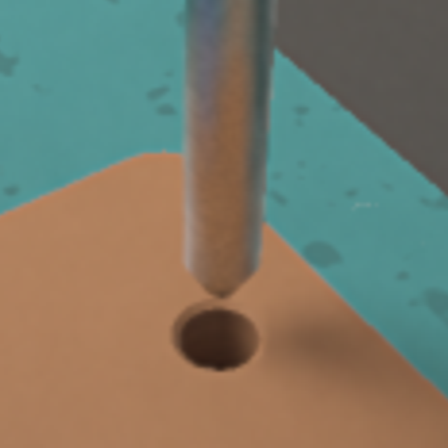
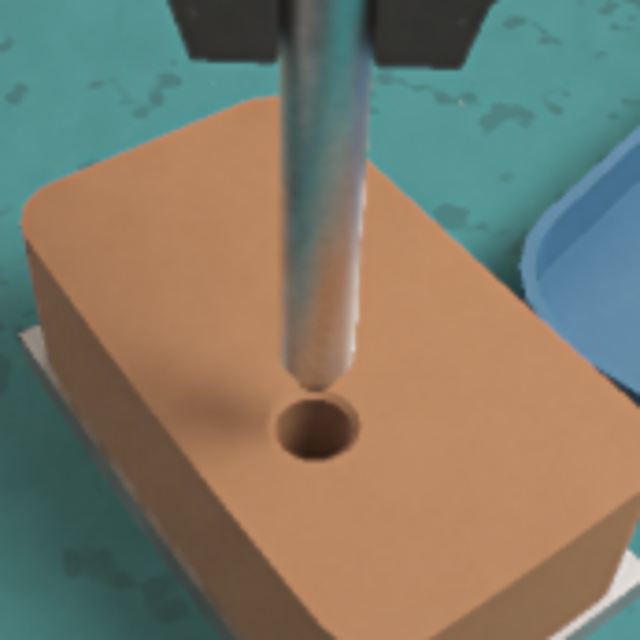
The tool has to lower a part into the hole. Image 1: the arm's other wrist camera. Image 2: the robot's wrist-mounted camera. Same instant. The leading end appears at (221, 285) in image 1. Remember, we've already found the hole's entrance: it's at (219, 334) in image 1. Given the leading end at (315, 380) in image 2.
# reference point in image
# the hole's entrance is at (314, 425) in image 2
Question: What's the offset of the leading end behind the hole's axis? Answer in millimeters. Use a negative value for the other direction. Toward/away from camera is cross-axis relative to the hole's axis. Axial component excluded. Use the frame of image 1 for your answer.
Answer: 0.0
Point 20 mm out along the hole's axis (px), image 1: (223, 229)
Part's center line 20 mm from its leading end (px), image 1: (225, 170)
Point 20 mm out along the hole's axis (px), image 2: (317, 329)
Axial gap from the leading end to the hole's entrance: 9.8 mm
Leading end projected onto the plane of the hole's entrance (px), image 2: (313, 425)
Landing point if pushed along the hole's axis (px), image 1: (219, 334)
